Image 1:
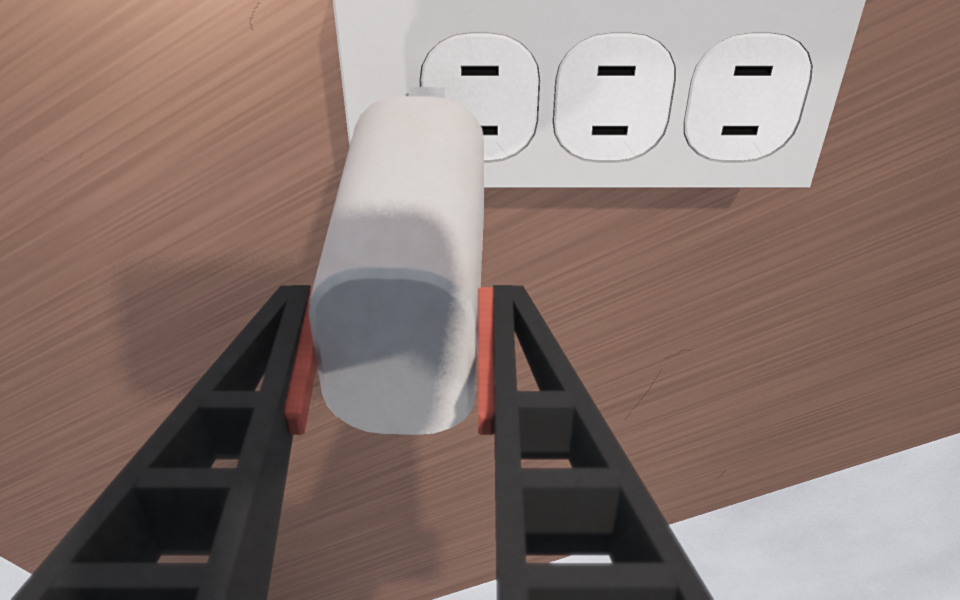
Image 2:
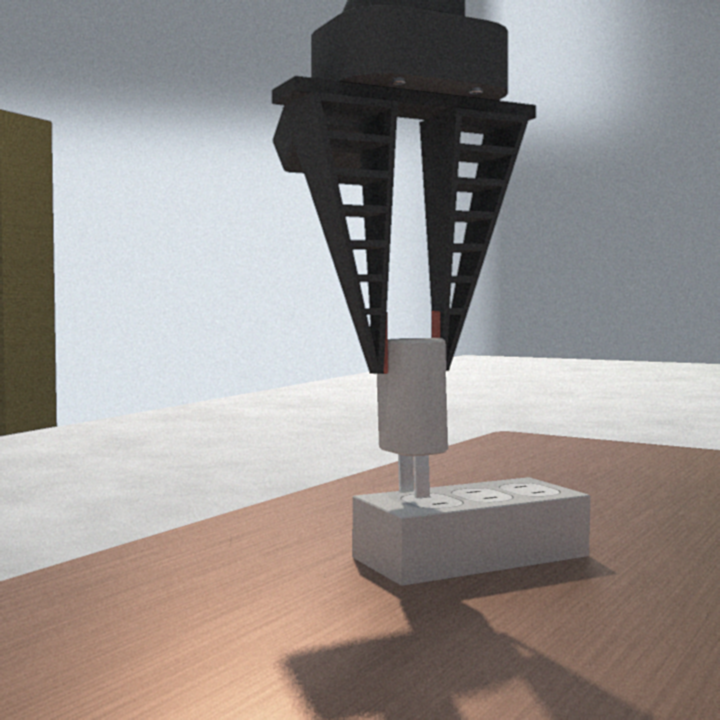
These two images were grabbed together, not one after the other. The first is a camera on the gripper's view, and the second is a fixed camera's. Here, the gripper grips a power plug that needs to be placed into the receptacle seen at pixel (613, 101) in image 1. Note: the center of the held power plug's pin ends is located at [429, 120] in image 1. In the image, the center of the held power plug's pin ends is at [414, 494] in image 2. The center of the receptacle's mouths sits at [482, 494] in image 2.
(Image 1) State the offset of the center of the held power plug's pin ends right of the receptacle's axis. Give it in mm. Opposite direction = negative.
-34.4

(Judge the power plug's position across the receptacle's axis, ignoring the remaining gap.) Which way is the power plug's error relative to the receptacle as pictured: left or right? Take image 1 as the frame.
Left

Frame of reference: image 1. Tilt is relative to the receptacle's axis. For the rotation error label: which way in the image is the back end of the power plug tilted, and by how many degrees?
Left, 2°

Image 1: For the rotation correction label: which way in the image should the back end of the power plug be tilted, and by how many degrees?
Right, 2°

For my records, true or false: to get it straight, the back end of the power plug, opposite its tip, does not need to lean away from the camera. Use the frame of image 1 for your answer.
False

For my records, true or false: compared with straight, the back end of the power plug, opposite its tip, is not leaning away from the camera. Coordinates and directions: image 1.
True
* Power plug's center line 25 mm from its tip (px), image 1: [418, 198]
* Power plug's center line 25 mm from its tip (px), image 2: [412, 433]
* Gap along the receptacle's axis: 3.6 mm
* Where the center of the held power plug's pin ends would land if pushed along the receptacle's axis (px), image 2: [414, 503]
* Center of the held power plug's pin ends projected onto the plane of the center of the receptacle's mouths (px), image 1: [429, 110]

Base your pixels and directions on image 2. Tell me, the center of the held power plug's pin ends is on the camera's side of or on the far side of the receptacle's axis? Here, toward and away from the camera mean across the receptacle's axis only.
Camera's side

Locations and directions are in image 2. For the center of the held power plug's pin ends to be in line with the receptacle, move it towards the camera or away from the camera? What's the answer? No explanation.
Away

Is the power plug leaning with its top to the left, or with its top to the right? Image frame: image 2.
Top to the left

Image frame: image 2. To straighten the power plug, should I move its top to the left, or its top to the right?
Top to the right
